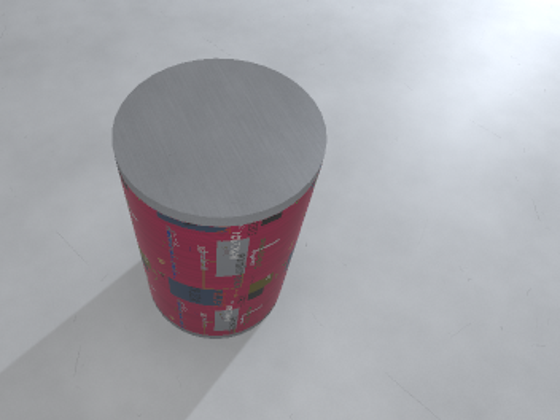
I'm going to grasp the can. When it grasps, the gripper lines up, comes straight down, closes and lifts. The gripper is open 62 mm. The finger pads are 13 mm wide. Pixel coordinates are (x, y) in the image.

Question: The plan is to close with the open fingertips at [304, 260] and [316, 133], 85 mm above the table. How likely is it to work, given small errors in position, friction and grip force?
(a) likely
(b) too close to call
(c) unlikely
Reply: c
